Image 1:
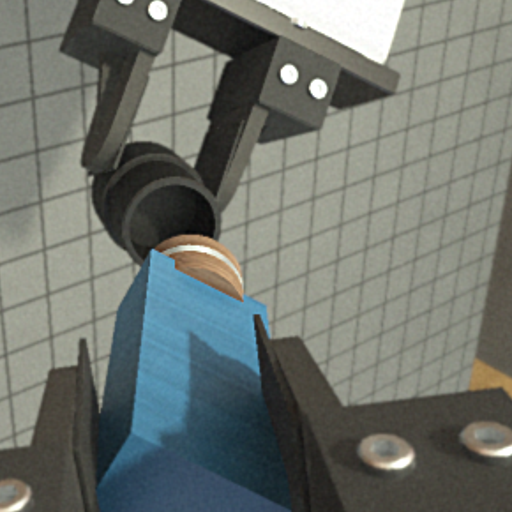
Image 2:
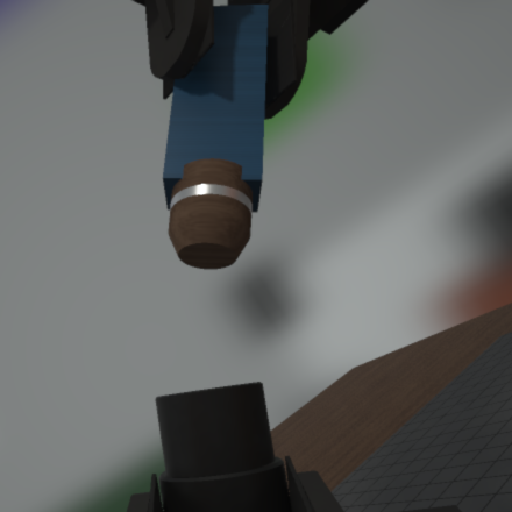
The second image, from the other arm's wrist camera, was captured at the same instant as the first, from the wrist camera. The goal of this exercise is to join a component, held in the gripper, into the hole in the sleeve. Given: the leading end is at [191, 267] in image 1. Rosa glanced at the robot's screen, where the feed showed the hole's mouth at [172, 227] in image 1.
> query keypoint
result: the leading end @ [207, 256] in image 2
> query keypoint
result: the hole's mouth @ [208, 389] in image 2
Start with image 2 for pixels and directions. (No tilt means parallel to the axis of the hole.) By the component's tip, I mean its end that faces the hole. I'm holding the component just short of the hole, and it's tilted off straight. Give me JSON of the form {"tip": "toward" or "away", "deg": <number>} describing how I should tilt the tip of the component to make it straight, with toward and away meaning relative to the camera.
{"tip": "away", "deg": 12}

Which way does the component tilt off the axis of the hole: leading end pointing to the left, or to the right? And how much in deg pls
12 degrees left

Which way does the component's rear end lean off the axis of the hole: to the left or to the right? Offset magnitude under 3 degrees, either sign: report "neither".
right
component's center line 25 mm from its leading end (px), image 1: [189, 344]
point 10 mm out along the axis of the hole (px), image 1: [186, 243]
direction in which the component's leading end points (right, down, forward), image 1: [0.15, -0.33, 0.93]
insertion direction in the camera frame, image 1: [-0.14, -0.24, 0.96]
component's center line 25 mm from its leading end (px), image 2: [215, 150]
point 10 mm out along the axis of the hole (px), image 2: [200, 339]
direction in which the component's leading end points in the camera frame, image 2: [-0.10, 0.96, -0.28]
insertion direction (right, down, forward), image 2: [0.14, 0.99, -0.10]
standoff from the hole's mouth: 26 mm
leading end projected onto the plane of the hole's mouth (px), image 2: [227, 386]
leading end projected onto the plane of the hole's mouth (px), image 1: [154, 222]

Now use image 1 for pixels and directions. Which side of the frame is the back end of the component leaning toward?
Left
